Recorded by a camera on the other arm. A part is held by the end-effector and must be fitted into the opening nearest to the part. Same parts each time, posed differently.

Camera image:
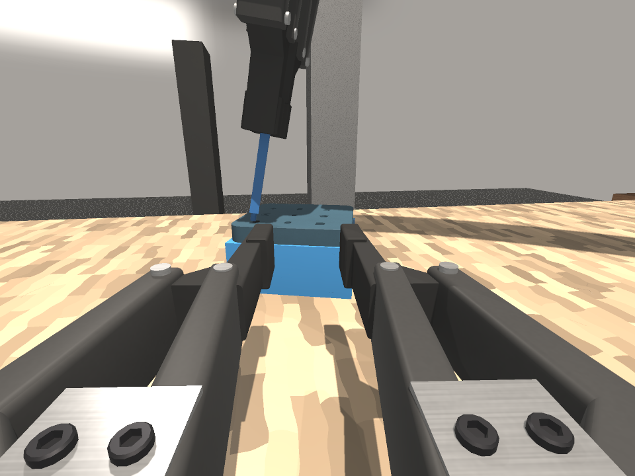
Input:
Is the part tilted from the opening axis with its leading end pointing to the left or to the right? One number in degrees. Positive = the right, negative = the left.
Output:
-11
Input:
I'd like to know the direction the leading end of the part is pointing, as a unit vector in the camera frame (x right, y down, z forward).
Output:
[-0.19, 0.95, 0.26]
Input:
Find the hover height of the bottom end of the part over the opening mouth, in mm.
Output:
1

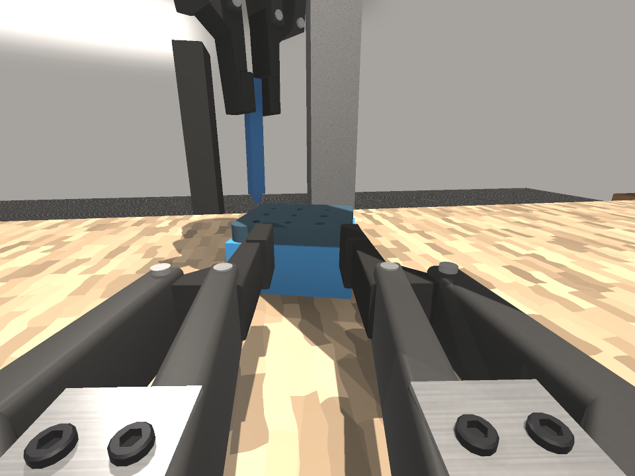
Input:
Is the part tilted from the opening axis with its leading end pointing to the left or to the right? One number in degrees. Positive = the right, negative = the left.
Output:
-1
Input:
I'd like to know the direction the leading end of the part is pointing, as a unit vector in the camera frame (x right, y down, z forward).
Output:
[-0.02, 0.95, 0.30]
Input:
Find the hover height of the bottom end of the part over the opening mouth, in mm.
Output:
11

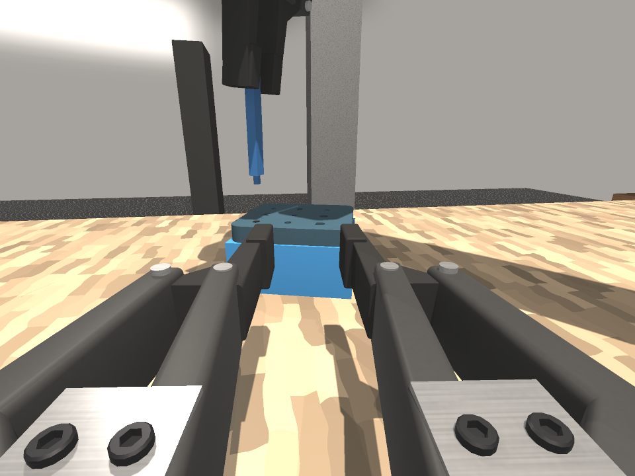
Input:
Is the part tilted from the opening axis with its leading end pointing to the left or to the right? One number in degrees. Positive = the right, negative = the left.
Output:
-1
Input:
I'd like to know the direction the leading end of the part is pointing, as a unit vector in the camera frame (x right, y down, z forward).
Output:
[-0.02, 0.94, 0.34]
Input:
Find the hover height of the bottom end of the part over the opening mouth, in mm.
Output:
22

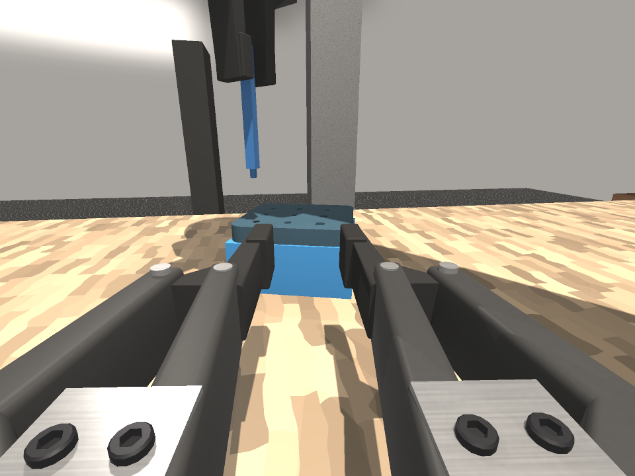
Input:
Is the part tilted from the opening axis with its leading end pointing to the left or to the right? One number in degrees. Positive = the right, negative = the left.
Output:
0
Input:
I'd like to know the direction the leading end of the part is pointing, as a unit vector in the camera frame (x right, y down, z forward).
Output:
[0.00, 0.95, 0.30]
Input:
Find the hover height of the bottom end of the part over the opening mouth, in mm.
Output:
25

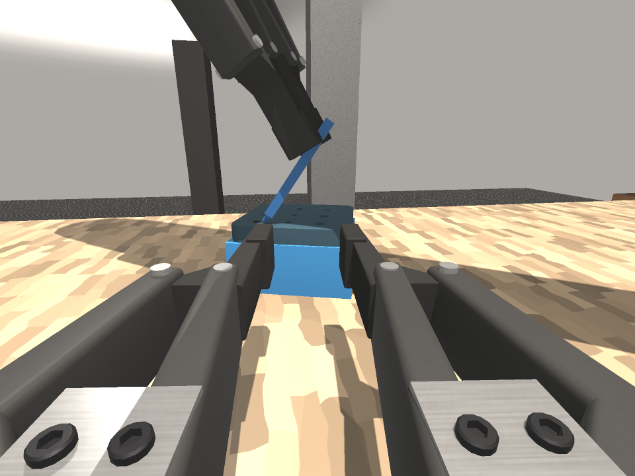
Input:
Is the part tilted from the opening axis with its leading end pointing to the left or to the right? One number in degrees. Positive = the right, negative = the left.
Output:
-33
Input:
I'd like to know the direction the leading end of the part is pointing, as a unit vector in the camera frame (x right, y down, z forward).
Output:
[-0.57, 0.76, 0.32]
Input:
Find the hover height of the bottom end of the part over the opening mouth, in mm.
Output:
1

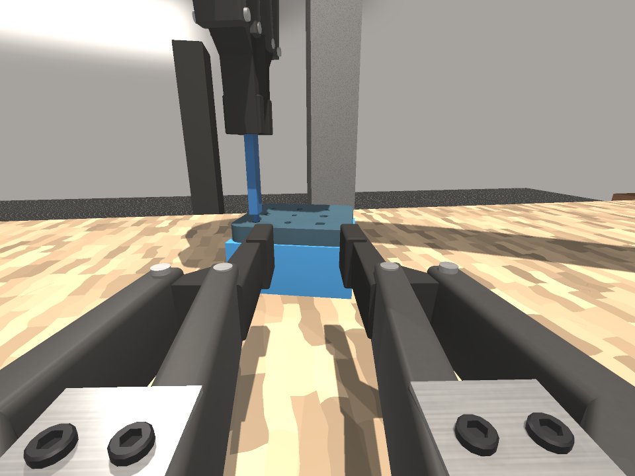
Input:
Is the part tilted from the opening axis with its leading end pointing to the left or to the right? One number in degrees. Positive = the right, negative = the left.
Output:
0
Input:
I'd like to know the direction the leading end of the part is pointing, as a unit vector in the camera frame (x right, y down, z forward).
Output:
[0.00, 0.95, 0.31]
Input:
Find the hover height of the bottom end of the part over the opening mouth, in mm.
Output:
0

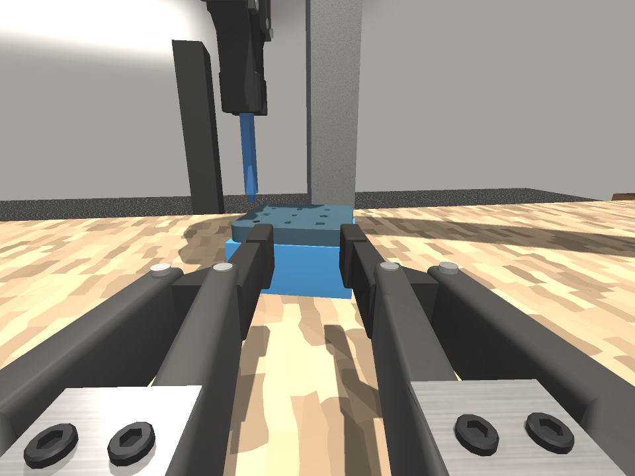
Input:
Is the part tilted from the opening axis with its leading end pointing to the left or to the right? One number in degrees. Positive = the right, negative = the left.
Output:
0
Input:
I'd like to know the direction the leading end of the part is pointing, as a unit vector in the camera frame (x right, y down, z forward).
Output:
[0.00, 0.95, 0.31]
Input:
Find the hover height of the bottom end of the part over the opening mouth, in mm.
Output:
11

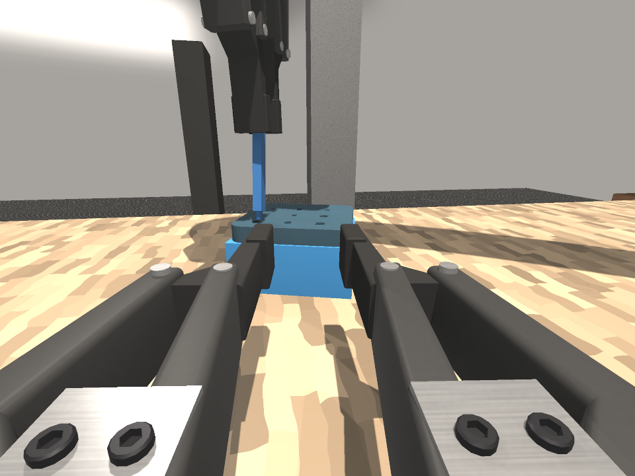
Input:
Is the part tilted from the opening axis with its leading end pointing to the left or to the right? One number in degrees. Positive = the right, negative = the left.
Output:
-3
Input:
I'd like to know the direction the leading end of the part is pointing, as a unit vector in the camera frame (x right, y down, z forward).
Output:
[-0.02, 0.99, 0.12]
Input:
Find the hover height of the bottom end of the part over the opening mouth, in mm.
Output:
2
